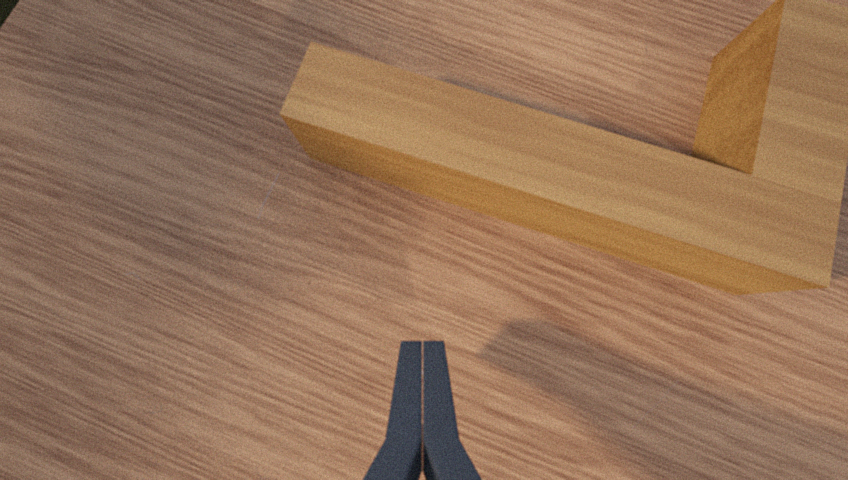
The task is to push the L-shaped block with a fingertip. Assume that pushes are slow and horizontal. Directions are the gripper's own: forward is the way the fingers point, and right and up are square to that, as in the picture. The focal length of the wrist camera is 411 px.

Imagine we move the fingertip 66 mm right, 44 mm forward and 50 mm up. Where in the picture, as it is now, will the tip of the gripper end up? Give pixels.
[632, 137]

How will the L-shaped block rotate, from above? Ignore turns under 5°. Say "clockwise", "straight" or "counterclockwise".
straight

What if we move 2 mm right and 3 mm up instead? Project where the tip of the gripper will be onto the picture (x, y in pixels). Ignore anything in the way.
[430, 349]

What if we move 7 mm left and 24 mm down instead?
[401, 413]

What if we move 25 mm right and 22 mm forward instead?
[499, 307]

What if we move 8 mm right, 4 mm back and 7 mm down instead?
[451, 386]

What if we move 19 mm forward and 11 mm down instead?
[422, 338]
